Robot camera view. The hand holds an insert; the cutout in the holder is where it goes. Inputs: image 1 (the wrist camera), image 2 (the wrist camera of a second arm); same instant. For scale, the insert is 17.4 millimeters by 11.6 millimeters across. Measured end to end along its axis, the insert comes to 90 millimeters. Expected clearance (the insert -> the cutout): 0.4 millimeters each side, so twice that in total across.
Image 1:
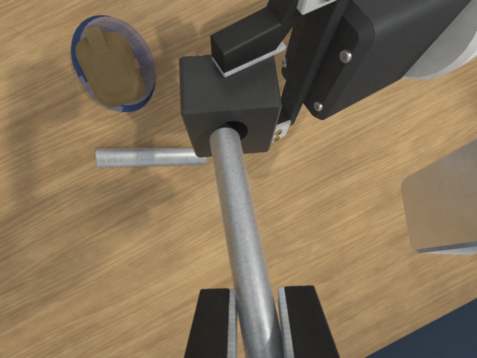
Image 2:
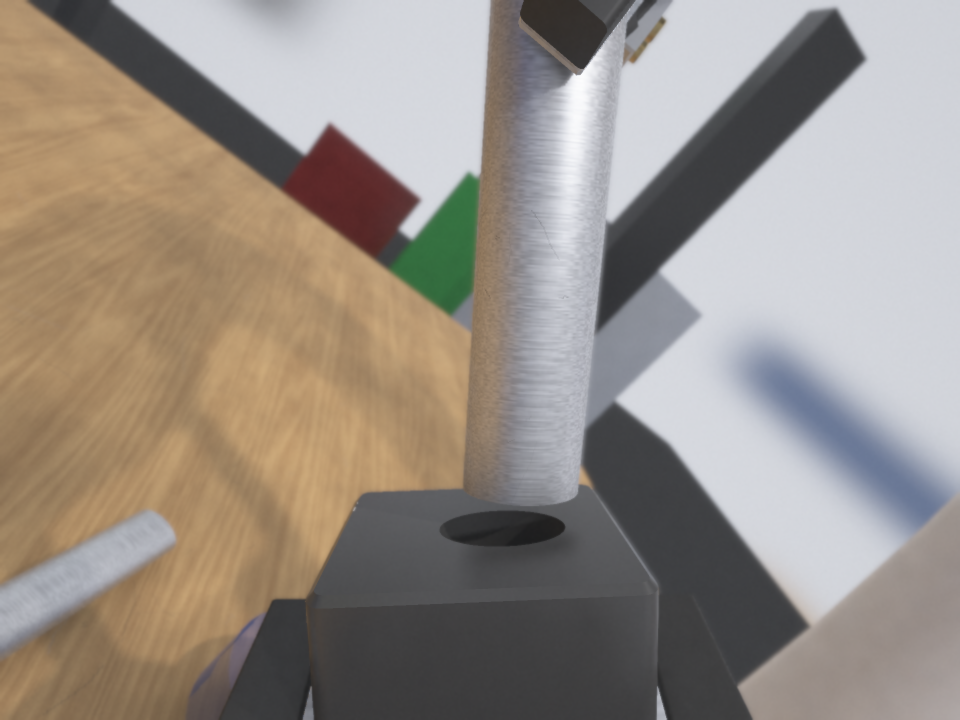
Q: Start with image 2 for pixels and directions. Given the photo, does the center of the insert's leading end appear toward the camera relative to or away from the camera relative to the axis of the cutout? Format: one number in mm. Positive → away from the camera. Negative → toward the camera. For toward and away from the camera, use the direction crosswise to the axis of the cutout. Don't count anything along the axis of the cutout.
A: +4
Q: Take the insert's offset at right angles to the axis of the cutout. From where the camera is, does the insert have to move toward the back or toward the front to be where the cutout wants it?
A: front
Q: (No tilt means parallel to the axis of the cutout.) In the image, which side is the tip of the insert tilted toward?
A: Left
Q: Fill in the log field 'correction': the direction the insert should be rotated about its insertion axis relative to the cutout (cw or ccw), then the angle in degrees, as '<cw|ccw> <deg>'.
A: cw 4
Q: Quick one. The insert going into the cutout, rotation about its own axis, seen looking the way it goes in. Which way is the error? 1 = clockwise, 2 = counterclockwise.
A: 2
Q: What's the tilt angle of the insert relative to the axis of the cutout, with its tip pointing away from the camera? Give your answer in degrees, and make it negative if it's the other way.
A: +5
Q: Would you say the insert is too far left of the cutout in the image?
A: No
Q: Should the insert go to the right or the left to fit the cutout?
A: It should go to the left.
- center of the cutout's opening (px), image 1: (232, 132)
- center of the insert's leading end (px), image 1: (224, 140)
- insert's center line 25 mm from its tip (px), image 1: (236, 201)
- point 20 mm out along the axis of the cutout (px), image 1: (237, 180)
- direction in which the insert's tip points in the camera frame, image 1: [-0.18, -0.91, 0.37]
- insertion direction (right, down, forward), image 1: [-0.09, -0.95, 0.30]
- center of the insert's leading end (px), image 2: (520, 488)
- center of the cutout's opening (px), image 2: (502, 527)
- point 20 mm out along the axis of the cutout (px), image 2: (499, 391)
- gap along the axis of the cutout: 5 mm
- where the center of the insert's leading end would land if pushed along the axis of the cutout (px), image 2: (520, 517)
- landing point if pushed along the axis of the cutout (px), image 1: (223, 129)
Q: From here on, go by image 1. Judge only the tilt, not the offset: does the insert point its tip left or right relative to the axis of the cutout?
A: left
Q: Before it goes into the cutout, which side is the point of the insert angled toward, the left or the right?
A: It's angled toward the left.
